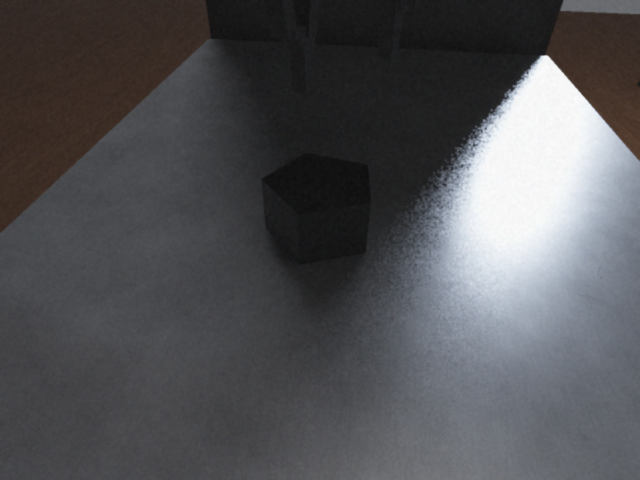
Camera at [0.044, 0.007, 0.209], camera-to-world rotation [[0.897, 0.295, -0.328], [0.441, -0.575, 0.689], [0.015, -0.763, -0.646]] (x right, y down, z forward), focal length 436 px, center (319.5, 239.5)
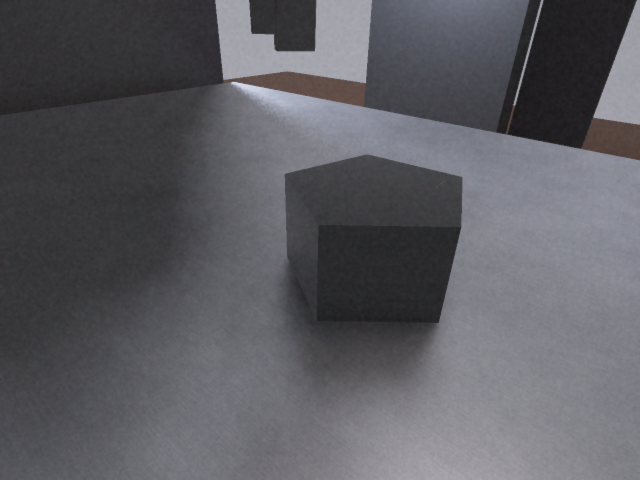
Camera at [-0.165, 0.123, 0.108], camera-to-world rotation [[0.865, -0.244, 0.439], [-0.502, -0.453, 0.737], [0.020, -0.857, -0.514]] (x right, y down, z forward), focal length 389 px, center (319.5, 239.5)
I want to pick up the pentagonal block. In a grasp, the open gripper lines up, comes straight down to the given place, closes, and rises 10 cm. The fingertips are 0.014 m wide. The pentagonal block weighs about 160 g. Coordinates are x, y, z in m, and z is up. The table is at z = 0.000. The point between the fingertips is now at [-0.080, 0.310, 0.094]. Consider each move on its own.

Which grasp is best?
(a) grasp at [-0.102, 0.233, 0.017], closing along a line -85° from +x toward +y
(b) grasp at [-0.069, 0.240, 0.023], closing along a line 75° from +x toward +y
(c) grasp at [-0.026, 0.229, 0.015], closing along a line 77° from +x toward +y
(b)
